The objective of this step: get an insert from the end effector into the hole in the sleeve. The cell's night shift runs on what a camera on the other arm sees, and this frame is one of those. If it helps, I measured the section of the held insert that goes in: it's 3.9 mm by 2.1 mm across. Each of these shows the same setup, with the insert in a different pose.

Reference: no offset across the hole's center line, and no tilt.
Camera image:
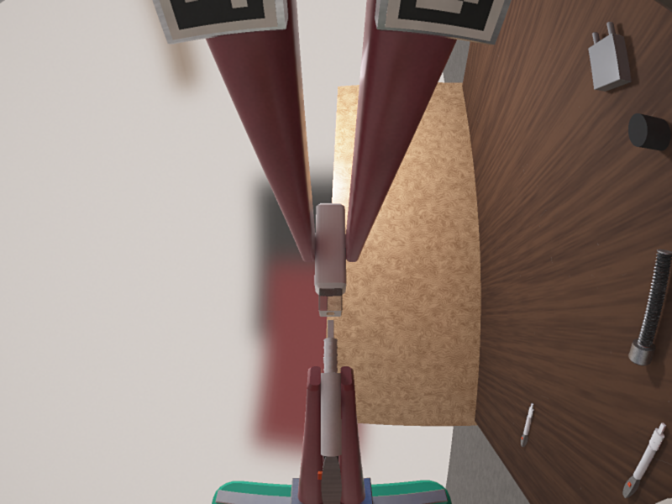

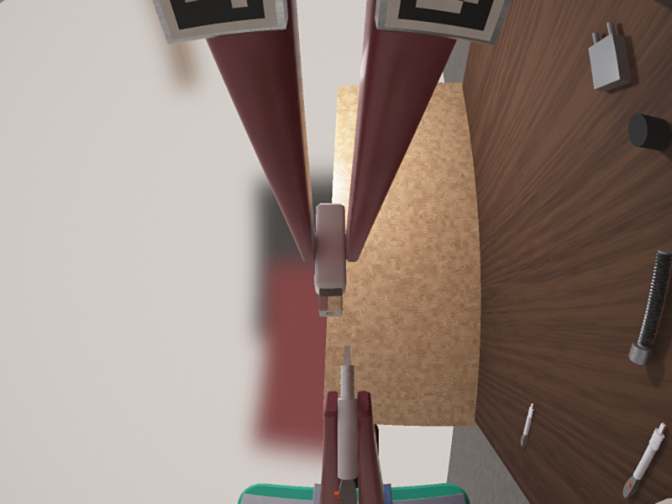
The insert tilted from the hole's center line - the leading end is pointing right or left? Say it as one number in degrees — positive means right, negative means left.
0.4
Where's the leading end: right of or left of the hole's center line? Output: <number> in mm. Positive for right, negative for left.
6
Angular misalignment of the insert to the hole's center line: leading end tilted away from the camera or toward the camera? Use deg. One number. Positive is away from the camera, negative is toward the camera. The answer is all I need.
-3.1
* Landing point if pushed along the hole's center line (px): [346, 313]
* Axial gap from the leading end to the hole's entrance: 11 mm

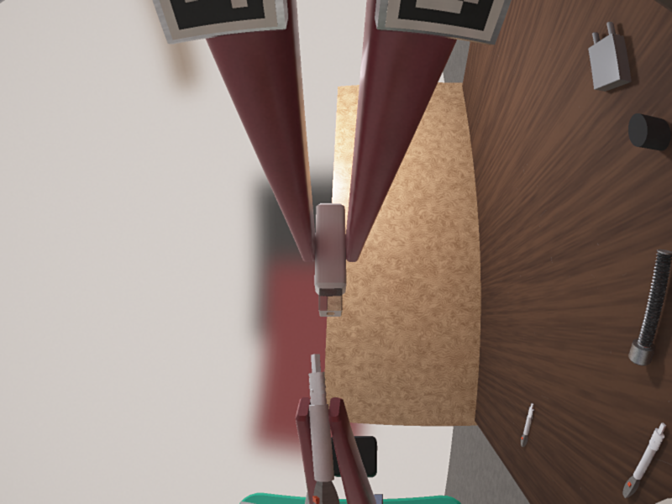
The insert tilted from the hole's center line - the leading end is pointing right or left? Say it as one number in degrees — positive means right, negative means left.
-3.9
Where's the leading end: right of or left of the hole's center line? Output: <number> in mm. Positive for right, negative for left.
-5
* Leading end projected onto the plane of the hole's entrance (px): [315, 318]
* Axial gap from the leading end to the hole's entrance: 14 mm

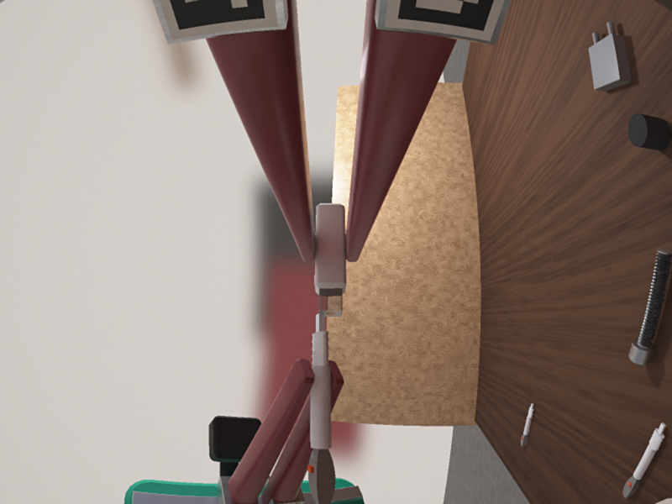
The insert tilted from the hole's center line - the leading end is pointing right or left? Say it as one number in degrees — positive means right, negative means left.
-0.4
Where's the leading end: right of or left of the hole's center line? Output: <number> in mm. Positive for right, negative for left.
-4
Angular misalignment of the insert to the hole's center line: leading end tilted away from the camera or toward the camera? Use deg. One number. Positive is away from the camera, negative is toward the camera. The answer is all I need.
-0.9
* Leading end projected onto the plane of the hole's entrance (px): [320, 313]
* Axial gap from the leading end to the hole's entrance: 0 mm

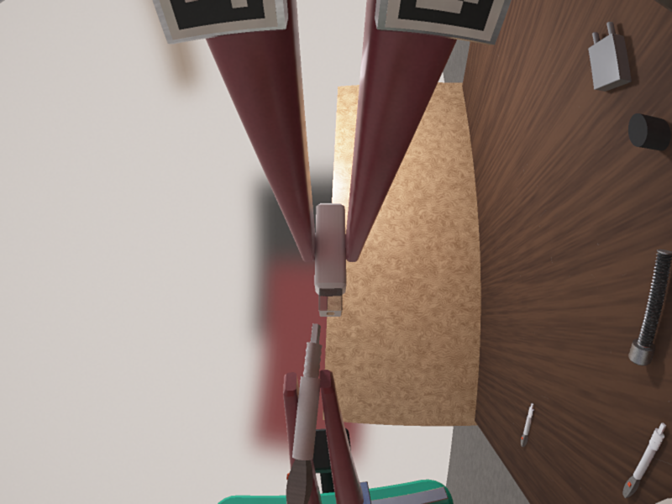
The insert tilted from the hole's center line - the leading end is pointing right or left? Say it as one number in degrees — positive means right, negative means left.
5.8
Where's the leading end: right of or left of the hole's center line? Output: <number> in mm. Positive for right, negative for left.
-5
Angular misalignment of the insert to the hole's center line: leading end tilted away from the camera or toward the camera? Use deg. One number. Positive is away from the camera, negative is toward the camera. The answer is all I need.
-2.0
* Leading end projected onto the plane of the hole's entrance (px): [316, 313]
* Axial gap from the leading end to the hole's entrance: 4 mm

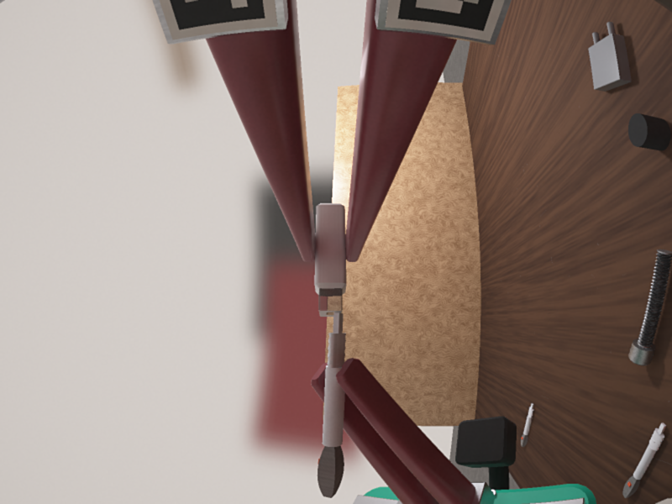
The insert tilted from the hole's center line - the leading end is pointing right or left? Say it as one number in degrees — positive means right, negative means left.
3.0
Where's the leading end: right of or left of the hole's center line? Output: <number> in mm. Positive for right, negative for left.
3
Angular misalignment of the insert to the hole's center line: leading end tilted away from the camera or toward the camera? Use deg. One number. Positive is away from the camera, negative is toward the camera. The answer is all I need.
-11.2
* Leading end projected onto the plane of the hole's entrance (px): [338, 311]
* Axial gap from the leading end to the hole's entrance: 1 mm

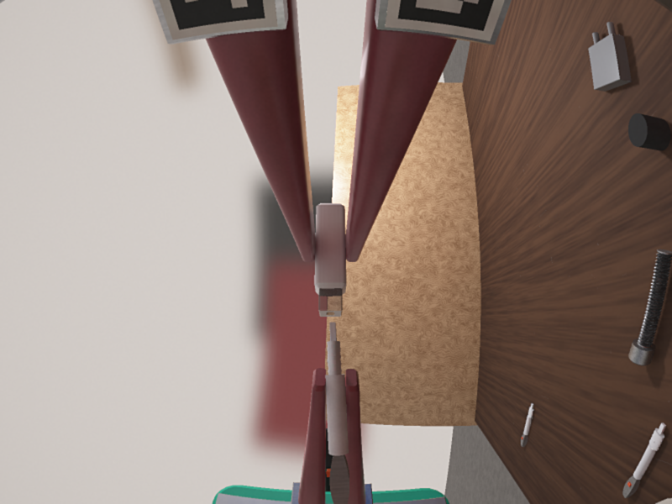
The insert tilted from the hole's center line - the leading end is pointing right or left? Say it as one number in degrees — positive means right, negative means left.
-2.2
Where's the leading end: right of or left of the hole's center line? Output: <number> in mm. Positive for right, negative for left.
1
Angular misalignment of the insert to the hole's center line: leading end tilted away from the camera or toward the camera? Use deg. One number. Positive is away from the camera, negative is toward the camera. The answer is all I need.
-3.8
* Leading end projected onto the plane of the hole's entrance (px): [332, 314]
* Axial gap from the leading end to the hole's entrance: 3 mm
